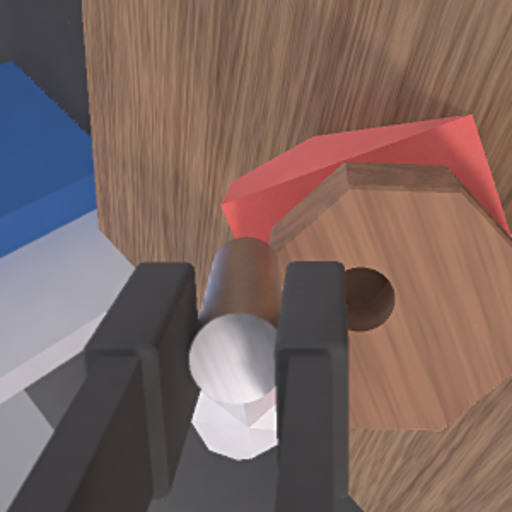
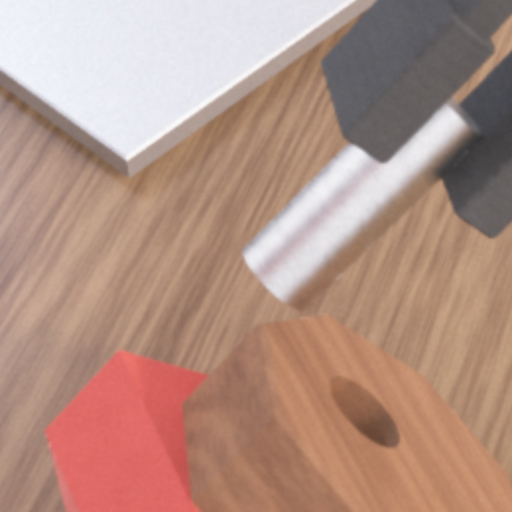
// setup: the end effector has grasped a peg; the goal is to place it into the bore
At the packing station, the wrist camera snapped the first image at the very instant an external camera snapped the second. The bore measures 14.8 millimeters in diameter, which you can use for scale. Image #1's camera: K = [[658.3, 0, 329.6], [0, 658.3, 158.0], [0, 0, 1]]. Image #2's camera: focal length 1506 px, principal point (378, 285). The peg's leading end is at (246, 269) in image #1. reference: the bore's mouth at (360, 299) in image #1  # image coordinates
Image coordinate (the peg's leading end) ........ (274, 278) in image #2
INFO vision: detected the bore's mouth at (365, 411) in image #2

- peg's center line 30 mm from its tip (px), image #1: (240, 334)
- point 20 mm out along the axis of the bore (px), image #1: (366, 349)
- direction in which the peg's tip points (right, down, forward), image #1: [-0.09, -0.16, 0.98]
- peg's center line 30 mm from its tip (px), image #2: (413, 142)
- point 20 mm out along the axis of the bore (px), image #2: (451, 327)
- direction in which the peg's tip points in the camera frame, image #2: [-0.71, 0.68, 0.21]
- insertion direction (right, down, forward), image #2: [-0.66, 0.67, 0.32]
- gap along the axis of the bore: 0.69 cm
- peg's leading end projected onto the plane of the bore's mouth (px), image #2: (246, 308)
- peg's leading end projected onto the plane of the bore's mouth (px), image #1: (250, 256)
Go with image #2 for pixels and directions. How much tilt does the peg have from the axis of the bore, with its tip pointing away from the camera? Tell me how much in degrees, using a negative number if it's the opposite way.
-6
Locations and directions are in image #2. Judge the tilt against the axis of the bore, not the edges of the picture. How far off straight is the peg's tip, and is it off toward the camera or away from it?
6°, toward the camera
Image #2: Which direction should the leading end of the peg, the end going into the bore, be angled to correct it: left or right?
right
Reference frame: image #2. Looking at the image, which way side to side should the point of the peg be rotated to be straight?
Right
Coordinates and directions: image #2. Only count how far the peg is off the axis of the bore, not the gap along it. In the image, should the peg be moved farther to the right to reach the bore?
Yes
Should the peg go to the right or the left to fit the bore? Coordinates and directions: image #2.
It should go to the right.
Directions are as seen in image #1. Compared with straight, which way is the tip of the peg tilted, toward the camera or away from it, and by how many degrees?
Away from the camera, 5°
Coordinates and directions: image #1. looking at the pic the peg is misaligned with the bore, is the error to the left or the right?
to the left
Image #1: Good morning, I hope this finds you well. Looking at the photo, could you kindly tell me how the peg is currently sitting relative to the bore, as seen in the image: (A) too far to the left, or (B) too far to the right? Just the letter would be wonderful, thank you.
A
